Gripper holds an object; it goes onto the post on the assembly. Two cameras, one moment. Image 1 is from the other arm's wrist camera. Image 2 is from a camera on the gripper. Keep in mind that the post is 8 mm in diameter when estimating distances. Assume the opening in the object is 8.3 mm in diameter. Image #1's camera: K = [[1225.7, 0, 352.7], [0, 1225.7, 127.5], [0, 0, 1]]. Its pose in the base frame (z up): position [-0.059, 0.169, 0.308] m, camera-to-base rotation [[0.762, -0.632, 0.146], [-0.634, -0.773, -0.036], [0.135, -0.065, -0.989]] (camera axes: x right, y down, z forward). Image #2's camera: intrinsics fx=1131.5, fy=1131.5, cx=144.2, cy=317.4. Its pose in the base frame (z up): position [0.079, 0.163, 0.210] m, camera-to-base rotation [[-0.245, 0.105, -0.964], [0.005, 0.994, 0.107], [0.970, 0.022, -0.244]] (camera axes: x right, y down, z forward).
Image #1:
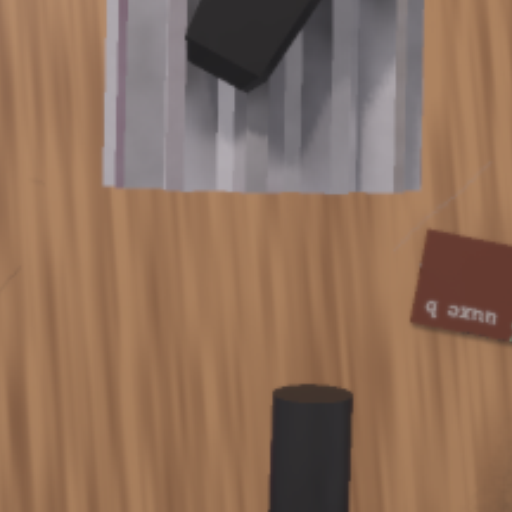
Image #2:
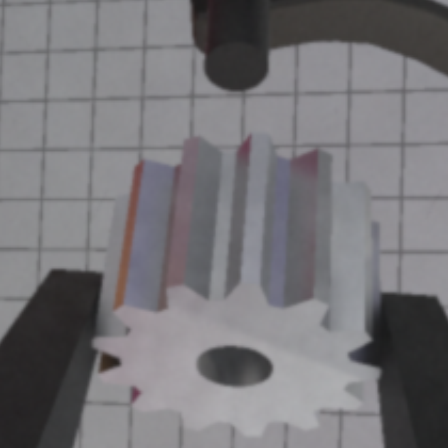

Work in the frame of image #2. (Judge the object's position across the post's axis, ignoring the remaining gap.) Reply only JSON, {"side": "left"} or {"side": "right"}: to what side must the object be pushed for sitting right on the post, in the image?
{"side": "left"}
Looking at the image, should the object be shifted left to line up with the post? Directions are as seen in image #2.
Yes
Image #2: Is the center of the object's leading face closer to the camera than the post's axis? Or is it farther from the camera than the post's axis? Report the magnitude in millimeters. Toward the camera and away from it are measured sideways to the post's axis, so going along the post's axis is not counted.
farther, 5.4 mm
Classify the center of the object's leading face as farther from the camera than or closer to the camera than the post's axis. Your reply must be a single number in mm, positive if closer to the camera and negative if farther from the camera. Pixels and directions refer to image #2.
-5.4
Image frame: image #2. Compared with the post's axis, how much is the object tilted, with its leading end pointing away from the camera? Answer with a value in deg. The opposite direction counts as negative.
-1
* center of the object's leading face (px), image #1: (263, 187)
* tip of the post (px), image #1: (312, 393)
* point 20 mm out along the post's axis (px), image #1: (319, 191)
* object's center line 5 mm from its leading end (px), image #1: (264, 136)
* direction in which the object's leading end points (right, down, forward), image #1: [-0.02, 1.00, -0.02]
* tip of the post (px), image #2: (236, 67)
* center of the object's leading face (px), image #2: (244, 223)
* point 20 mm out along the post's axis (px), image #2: (231, 190)
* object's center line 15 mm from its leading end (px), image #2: (236, 331)
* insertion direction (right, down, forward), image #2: [0.07, -0.82, 0.57]
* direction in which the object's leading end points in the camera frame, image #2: [0.11, -0.83, 0.55]
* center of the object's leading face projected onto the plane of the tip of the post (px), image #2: (248, 100)
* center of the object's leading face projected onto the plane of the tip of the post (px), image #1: (256, 395)
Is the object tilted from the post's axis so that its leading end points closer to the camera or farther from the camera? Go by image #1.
closer
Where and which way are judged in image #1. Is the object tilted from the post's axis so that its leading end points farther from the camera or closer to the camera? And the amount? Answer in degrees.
closer, 2°
